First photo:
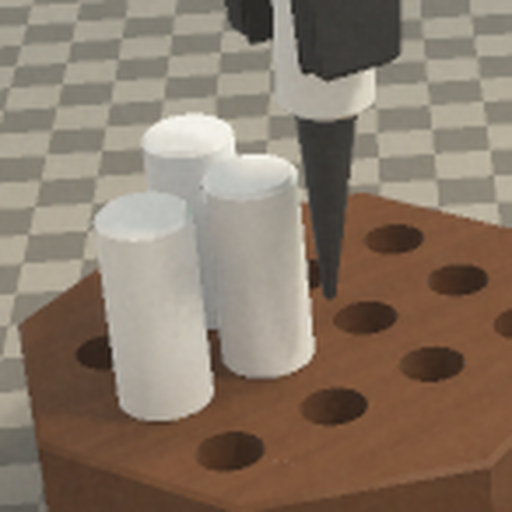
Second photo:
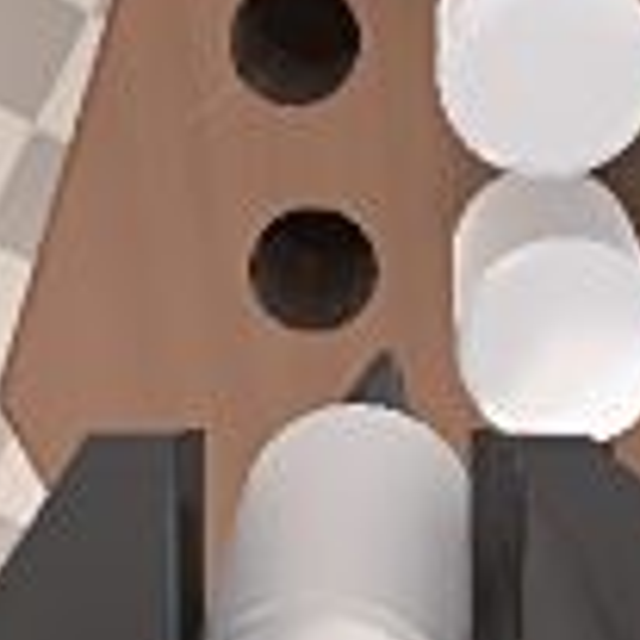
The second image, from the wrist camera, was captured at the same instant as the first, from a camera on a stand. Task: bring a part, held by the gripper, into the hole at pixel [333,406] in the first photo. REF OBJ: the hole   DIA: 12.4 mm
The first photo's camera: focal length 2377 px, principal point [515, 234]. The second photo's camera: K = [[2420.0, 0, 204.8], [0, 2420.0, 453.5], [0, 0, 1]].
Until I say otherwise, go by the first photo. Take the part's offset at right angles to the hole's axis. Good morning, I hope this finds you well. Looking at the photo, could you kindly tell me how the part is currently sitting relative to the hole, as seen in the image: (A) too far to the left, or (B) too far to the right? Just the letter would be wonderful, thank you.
B
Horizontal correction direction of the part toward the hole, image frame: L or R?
L
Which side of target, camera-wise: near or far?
Far.
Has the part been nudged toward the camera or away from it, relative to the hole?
Away from it
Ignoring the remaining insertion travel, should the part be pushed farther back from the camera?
No.
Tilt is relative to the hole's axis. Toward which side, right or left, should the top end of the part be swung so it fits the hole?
left
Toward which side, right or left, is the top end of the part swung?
right
